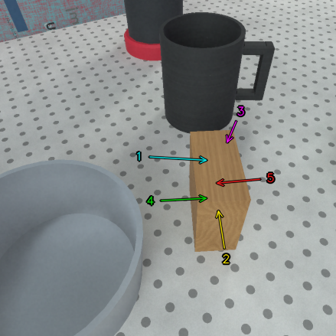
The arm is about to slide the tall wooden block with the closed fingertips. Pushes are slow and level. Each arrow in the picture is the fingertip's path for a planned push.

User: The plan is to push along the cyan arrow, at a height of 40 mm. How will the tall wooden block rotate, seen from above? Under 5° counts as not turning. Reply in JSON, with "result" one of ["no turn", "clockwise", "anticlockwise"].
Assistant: {"result": "clockwise"}
